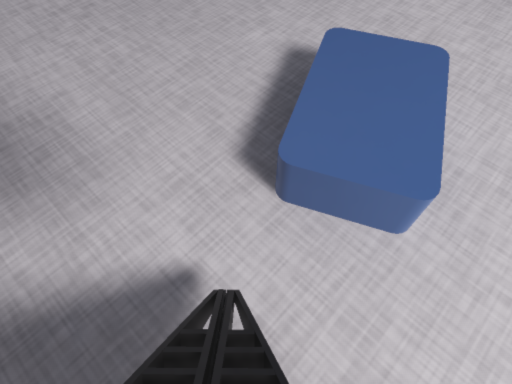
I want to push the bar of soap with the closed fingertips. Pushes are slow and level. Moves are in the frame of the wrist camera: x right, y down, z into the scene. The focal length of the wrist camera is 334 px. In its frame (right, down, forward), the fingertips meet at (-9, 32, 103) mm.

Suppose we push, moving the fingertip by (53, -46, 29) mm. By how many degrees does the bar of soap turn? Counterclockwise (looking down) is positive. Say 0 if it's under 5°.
9

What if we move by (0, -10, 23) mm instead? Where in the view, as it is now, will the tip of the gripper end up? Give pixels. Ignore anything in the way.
(231, 249)
